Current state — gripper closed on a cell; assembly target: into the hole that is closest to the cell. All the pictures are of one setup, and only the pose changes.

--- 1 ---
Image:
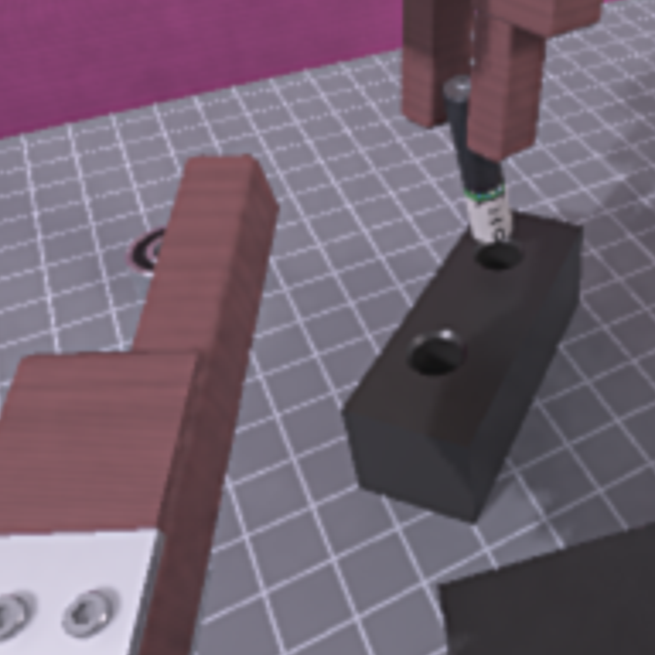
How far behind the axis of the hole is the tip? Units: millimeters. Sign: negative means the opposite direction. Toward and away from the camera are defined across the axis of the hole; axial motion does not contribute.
-1.3

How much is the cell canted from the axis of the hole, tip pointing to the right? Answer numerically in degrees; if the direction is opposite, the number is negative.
7

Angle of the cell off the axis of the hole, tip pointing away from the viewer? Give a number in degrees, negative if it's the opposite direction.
3

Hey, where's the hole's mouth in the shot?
(498, 252)

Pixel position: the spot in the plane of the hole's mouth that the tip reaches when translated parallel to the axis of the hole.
(494, 255)

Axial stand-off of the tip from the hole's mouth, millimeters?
9.2 mm

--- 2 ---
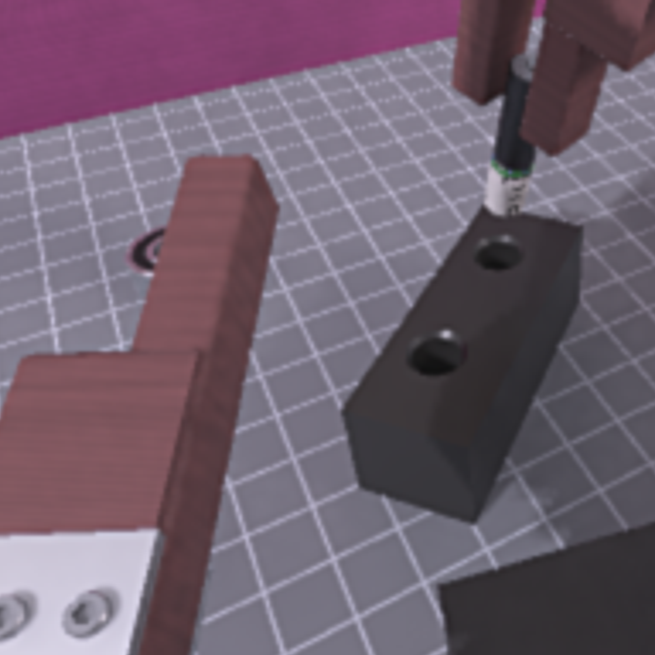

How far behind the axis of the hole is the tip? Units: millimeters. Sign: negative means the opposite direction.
0.7

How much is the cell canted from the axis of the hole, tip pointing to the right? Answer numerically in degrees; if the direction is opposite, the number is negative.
-9

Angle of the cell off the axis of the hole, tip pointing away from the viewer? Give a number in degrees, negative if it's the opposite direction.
10

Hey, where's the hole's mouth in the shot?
(498, 252)

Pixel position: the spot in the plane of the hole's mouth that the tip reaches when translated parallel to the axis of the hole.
(505, 250)

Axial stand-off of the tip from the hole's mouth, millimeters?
16.7 mm

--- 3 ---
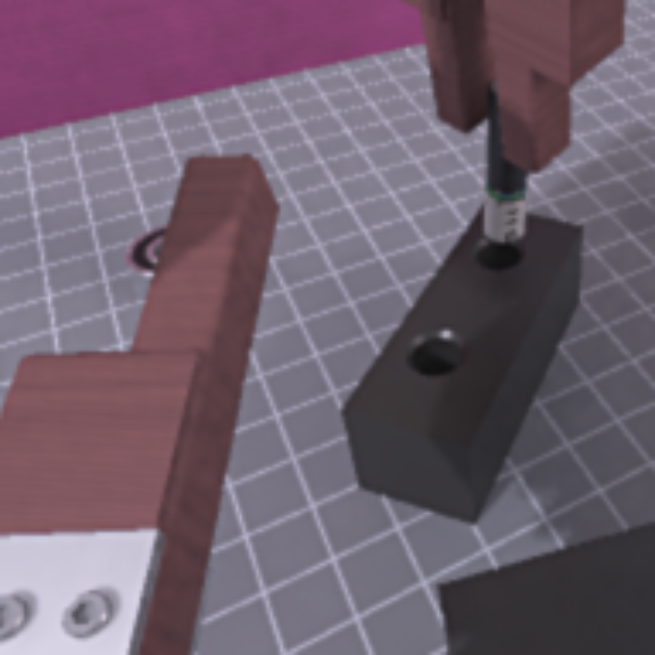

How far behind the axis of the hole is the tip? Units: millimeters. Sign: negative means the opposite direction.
-0.7

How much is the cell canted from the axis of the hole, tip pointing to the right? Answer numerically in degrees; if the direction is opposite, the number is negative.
-4

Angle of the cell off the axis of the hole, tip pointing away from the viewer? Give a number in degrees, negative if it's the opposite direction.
4

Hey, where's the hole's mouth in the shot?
(498, 252)

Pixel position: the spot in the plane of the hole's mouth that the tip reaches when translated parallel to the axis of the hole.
(504, 254)

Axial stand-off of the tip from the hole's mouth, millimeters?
8.7 mm

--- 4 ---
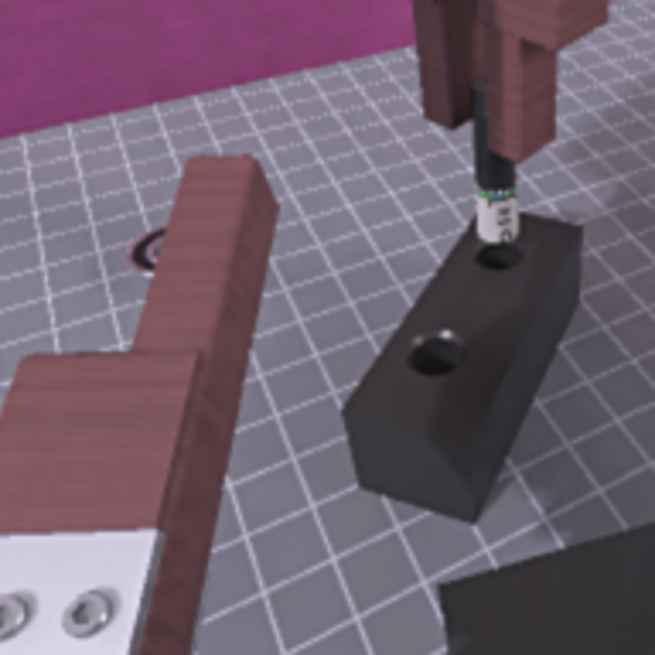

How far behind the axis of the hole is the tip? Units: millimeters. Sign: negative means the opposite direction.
0.0

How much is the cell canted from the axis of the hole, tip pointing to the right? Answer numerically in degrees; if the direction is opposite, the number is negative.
0

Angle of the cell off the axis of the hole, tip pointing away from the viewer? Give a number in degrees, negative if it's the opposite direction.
0

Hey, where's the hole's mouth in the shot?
(498, 252)

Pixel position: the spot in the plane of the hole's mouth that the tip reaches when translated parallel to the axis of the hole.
(498, 252)

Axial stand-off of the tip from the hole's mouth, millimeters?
7.4 mm

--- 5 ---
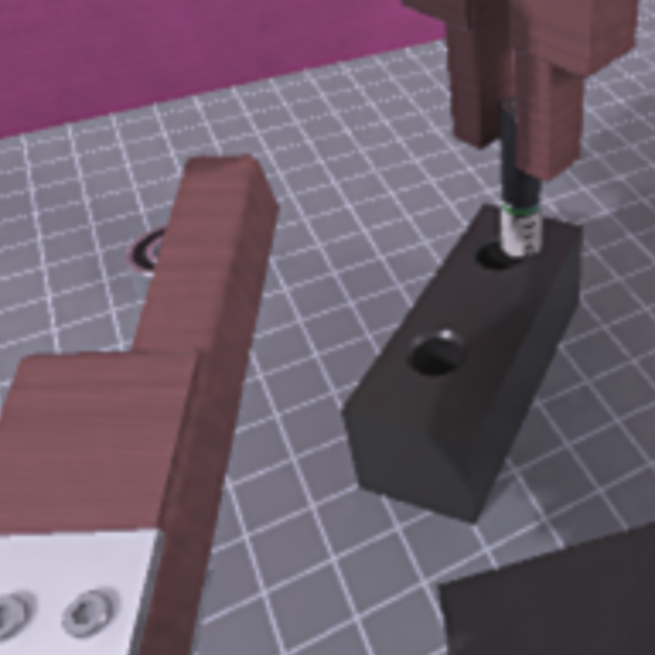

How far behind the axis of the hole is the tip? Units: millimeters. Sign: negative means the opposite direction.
2.7

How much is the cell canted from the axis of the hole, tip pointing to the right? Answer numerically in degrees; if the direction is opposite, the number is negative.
-1

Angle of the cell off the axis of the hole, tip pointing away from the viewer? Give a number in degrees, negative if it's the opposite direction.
0

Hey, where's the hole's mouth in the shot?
(498, 252)

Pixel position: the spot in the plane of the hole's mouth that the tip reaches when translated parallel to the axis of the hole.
(521, 245)

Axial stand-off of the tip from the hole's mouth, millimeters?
0.2 mm

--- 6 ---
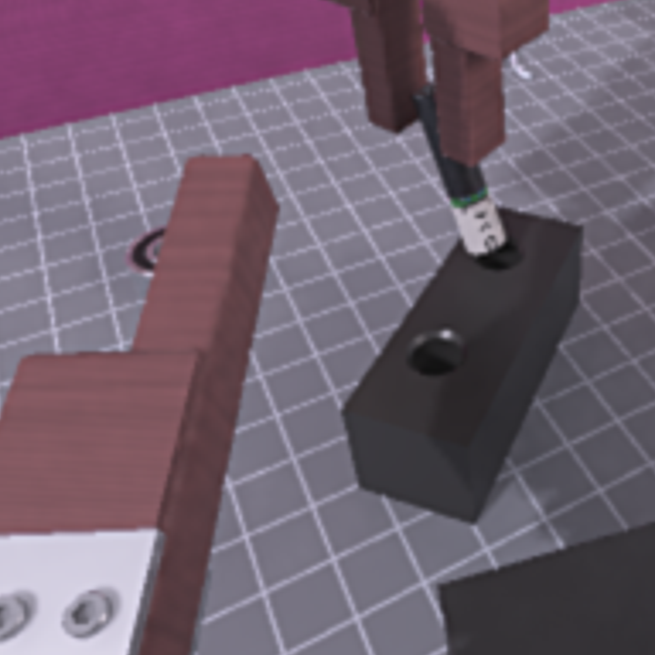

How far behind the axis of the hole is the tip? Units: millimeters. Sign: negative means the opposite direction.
-0.5

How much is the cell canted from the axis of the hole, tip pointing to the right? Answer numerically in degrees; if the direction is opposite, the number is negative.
15

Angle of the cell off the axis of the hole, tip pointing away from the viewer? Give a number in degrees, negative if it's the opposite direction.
-15

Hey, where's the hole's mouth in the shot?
(498, 252)

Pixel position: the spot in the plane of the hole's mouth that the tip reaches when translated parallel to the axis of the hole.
(486, 254)

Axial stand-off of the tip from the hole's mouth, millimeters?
3.5 mm

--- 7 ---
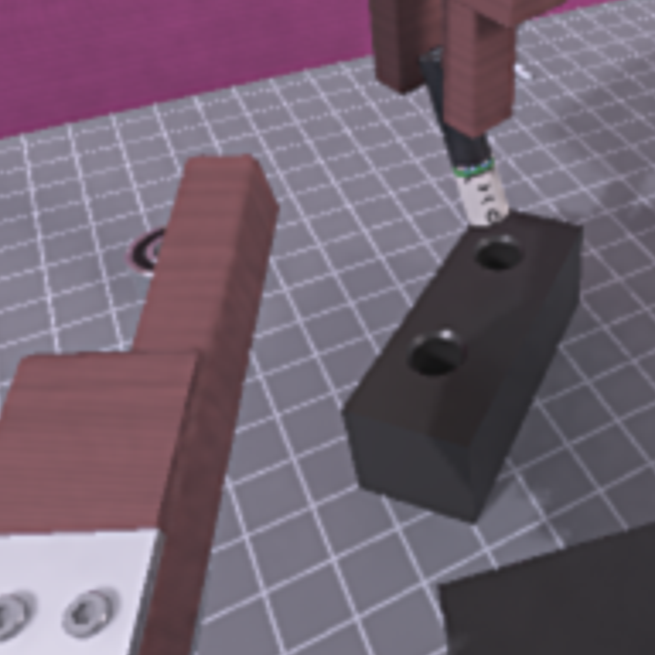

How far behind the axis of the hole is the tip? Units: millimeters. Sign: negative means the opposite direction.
-2.5

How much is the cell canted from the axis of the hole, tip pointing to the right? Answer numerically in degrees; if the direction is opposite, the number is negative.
13

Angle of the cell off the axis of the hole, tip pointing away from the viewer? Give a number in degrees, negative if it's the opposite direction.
-11

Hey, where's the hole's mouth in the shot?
(498, 252)

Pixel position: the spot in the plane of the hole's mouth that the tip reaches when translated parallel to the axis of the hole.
(491, 258)

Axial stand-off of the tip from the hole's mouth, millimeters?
14.7 mm

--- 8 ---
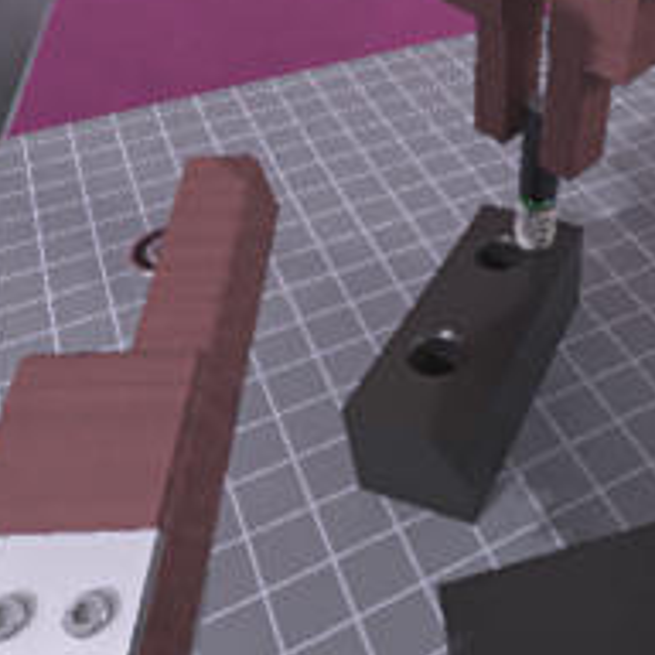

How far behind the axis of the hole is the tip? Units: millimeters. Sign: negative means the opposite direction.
5.1

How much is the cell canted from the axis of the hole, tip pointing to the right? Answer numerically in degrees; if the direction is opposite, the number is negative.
-4

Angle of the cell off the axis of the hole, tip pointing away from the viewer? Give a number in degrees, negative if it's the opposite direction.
3

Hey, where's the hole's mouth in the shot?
(498, 252)

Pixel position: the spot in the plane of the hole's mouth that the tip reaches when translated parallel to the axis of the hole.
(534, 239)

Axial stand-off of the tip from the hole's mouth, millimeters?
0.7 mm
